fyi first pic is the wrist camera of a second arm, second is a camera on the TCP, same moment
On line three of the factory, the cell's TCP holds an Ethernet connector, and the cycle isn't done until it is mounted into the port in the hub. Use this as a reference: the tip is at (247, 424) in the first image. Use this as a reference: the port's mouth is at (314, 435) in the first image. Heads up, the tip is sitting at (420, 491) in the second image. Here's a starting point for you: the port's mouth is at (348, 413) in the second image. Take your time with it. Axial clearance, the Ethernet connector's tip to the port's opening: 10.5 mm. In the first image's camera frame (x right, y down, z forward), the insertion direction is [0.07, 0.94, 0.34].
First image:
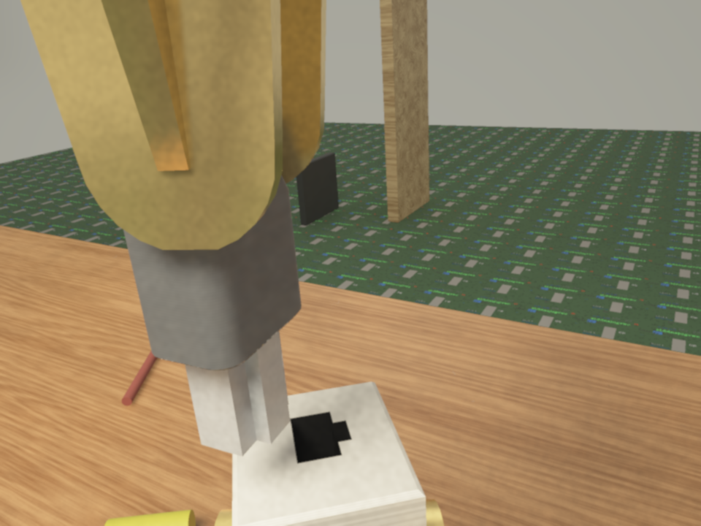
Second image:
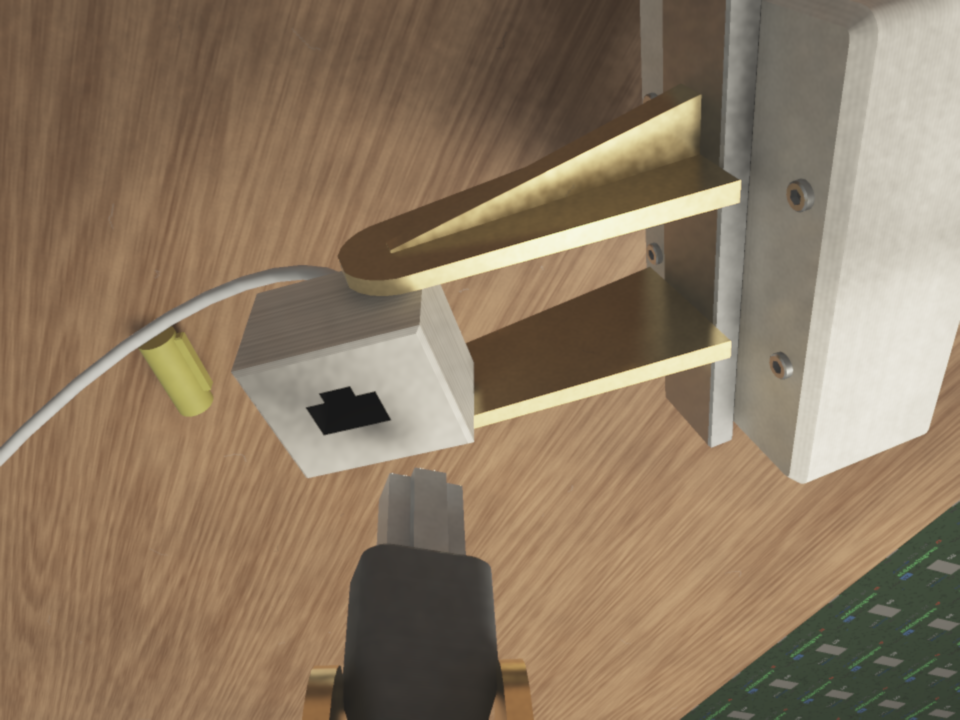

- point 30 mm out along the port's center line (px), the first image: (295, 262)
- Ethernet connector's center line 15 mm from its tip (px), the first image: (231, 330)
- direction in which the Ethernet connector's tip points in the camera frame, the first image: [0.07, 0.92, 0.38]
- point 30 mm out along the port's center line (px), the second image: (323, 578)
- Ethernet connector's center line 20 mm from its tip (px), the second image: (420, 606)
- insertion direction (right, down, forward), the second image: [-0.01, -0.67, 0.74]
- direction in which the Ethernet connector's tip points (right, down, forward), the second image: [-0.06, -0.66, 0.75]
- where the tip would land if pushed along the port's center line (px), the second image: (423, 440)
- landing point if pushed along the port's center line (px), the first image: (256, 485)

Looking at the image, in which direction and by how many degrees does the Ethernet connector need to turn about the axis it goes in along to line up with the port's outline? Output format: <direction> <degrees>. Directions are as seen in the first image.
counterclockwise 36

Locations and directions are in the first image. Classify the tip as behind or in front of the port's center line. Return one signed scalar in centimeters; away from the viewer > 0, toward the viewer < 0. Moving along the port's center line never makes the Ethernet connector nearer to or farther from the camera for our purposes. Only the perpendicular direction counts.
-0.92

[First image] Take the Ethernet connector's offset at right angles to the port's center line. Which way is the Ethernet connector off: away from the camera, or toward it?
toward

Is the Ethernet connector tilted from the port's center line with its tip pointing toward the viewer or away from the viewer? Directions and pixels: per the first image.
away

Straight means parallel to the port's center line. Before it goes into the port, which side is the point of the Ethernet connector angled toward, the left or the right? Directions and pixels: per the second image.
It's angled toward the left.

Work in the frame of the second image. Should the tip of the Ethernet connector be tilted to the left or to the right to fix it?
The tip should be tilted to the right.

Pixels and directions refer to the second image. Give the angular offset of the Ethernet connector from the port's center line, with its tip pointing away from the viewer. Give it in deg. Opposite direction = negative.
1
